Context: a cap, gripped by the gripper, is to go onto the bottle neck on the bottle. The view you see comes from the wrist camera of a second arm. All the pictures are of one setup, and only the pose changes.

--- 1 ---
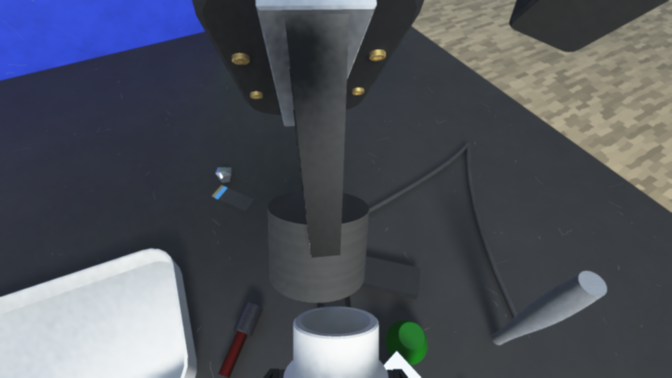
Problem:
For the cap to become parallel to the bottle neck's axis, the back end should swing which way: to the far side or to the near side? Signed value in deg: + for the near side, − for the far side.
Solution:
-19

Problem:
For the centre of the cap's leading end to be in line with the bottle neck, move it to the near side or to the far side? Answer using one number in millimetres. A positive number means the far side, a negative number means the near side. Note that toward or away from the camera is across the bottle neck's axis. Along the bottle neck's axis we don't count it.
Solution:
-2

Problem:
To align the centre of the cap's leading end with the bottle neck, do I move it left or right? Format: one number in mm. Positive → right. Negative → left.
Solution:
7

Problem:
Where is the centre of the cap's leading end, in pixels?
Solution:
(317, 274)

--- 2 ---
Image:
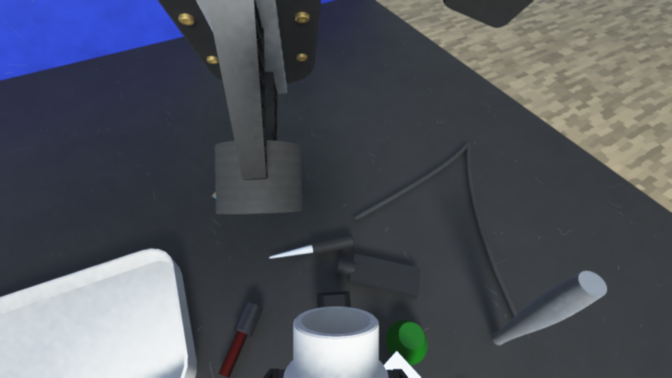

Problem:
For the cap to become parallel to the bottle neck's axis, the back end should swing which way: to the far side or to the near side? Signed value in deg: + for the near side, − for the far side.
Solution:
0

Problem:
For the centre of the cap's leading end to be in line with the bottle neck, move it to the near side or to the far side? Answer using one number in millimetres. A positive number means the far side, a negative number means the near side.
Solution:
-20

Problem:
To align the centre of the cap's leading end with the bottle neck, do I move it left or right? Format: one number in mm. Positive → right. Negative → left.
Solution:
28

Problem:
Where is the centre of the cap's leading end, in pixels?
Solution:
(260, 211)

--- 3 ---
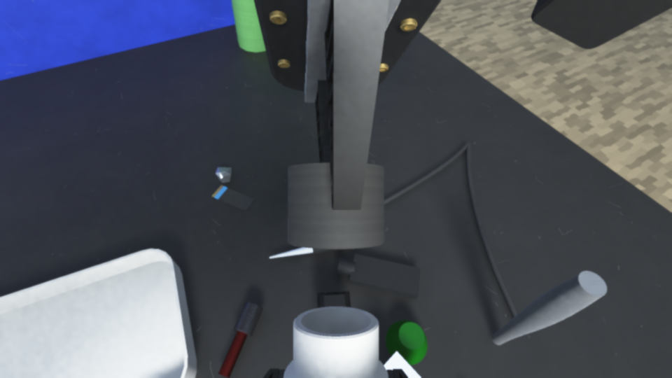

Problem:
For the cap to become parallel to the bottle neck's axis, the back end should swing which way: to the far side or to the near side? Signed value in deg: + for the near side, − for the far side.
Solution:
0

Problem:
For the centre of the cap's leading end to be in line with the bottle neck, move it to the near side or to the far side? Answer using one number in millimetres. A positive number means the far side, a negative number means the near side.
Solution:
0

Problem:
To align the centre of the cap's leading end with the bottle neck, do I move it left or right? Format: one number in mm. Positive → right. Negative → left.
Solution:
0

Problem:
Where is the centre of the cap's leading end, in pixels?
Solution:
(336, 242)

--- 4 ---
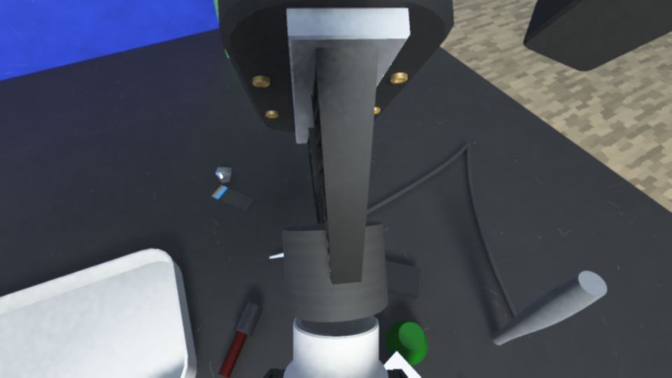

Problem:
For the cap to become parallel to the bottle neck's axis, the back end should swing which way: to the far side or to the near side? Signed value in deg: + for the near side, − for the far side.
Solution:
1

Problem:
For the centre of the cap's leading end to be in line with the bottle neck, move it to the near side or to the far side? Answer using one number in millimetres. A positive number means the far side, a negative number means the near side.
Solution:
5

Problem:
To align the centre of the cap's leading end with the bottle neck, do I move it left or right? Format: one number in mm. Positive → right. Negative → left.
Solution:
-1

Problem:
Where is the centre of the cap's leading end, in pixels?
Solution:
(337, 304)
